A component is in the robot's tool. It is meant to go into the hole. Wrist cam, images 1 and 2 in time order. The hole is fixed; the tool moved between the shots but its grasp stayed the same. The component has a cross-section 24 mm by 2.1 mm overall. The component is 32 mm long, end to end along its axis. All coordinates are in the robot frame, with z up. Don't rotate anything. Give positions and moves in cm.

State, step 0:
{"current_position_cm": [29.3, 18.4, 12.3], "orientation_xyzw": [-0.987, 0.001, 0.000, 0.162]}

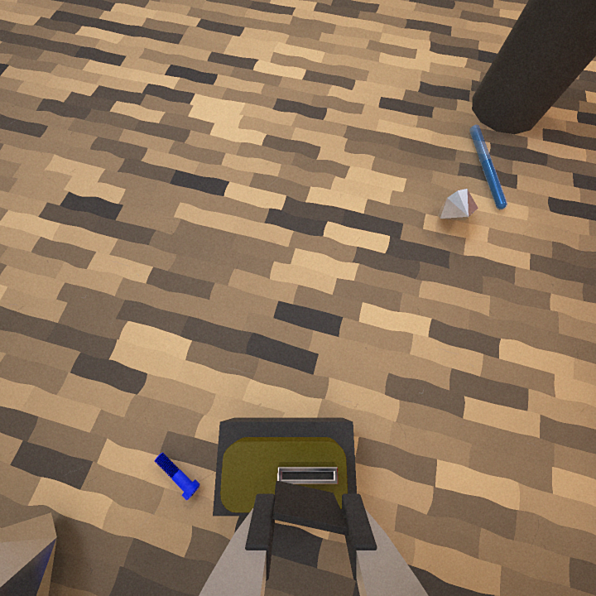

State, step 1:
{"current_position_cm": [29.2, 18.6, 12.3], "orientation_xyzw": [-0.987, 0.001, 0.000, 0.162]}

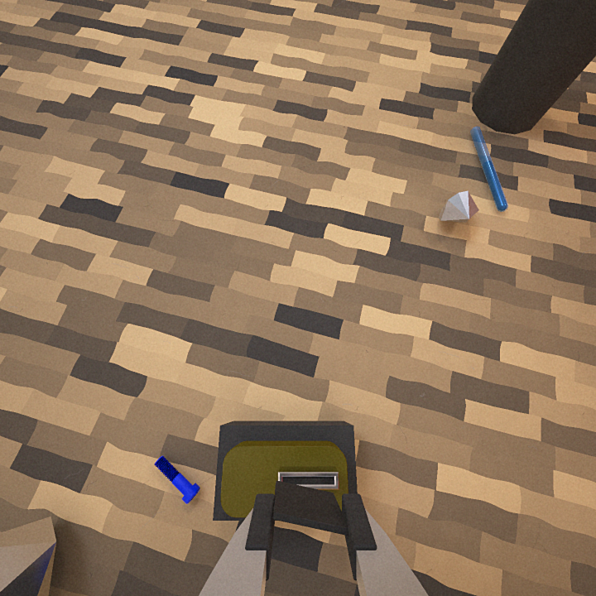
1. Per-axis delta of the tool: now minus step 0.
[-0.1, 0.2, 0.0]
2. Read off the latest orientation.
[-0.987, 0.001, 0.000, 0.162]
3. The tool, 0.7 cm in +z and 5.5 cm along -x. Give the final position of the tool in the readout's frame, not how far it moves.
[23.7, 18.6, 13.0]
